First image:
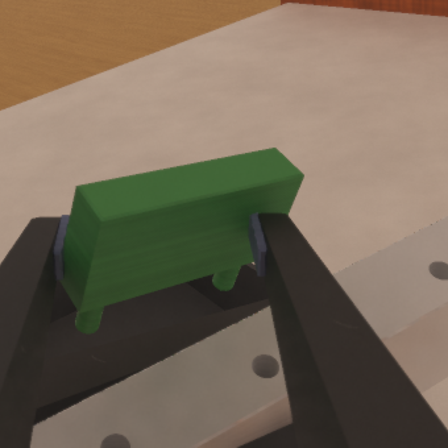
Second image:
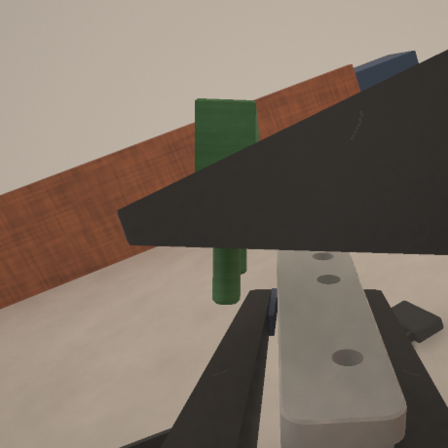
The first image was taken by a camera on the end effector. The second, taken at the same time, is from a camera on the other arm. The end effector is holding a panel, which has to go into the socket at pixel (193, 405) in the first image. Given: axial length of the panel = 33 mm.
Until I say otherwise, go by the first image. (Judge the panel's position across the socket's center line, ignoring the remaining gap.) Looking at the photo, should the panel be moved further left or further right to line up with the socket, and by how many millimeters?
Further right, 7.0 mm
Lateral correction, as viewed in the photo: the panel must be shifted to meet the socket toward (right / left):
Right
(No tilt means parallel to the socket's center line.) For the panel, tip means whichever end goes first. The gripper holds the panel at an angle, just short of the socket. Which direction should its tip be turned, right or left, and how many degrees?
Right, 13 degrees
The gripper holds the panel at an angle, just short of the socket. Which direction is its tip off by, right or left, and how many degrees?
Left, 13 degrees
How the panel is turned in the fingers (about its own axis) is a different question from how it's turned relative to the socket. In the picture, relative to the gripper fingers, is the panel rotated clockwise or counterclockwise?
It's rotated counterclockwise.
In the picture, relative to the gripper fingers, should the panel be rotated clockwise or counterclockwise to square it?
It should be rotated clockwise.
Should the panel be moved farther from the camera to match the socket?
No
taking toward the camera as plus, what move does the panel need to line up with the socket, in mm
+19.8 mm
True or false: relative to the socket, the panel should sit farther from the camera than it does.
False
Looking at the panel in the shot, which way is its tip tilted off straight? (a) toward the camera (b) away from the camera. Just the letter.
a
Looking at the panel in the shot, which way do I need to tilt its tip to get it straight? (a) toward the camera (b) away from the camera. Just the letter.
b
